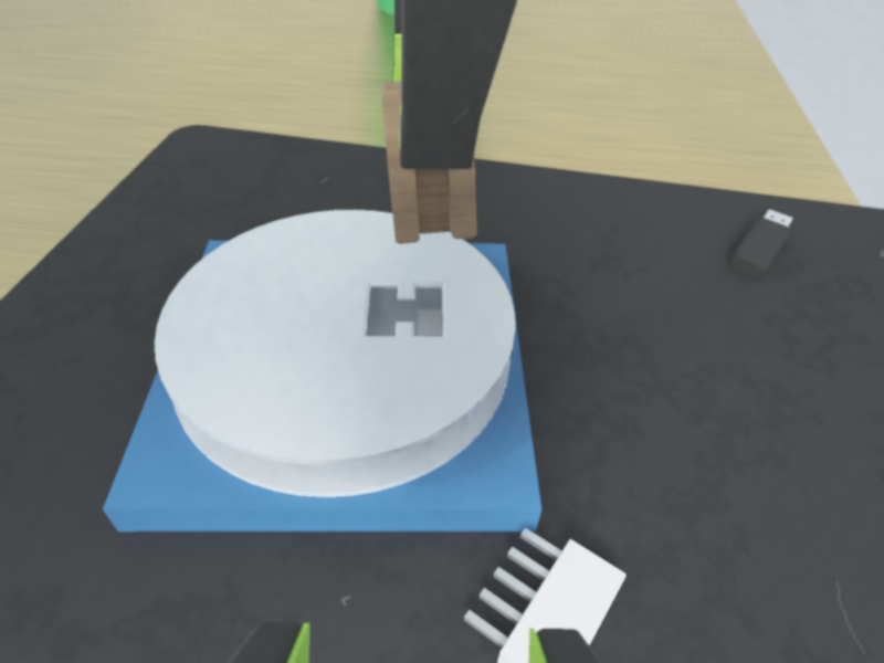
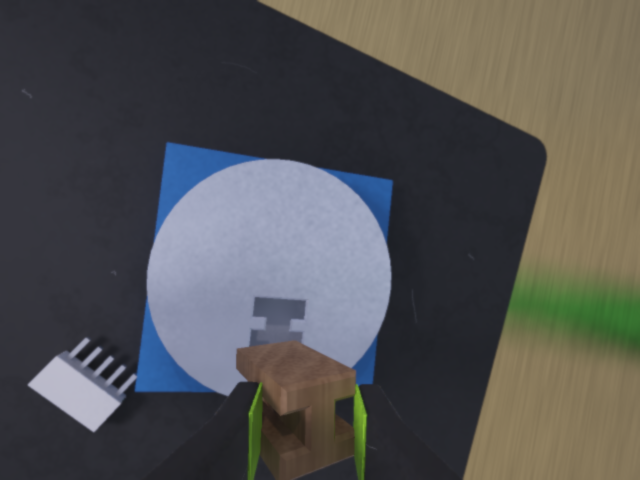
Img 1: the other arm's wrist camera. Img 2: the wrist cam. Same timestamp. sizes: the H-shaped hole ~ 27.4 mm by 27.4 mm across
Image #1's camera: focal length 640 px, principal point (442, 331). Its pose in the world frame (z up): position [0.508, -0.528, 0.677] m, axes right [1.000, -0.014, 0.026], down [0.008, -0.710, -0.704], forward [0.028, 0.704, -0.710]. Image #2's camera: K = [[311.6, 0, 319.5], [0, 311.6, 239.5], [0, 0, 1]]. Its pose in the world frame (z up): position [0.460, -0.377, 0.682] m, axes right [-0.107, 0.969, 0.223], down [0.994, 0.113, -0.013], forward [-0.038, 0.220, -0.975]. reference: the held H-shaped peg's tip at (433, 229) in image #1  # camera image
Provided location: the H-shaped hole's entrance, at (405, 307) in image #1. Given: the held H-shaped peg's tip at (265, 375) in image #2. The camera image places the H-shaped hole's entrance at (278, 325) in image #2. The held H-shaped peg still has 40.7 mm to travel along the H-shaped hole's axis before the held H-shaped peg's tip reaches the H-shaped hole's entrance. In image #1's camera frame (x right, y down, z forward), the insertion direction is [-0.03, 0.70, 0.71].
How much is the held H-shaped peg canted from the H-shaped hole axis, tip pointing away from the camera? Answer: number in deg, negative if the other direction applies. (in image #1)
-17.8
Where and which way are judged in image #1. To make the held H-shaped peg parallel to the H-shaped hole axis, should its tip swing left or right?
left
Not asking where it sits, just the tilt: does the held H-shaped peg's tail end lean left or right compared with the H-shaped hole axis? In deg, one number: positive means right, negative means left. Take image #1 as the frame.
-4.1
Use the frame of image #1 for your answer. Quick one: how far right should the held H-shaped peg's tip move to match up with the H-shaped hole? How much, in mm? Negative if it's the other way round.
-9.3
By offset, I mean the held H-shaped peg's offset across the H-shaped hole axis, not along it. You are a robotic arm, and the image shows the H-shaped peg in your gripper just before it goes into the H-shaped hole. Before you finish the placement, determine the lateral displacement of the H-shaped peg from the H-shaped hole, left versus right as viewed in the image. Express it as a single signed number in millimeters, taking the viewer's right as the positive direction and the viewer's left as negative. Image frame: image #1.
+9.3 mm
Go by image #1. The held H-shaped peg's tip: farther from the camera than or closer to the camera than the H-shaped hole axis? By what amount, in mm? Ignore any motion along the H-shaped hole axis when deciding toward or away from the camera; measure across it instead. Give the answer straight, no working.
closer, 7.8 mm
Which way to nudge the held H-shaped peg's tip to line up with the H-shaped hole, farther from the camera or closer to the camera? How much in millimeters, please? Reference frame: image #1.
farther, 7.8 mm
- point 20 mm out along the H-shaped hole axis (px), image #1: (404, 265)
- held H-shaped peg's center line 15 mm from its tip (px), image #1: (430, 181)
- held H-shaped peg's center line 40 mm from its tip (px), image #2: (317, 420)
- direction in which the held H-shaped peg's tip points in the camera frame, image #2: [-0.51, 0.05, 0.86]
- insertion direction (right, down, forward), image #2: [-0.22, 0.01, 0.97]
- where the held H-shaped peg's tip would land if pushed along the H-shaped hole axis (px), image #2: (261, 342)
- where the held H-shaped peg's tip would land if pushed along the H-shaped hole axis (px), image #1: (431, 322)
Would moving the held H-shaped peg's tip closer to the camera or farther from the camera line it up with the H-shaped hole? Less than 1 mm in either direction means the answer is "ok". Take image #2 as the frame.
closer
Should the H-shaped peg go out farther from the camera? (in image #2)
No
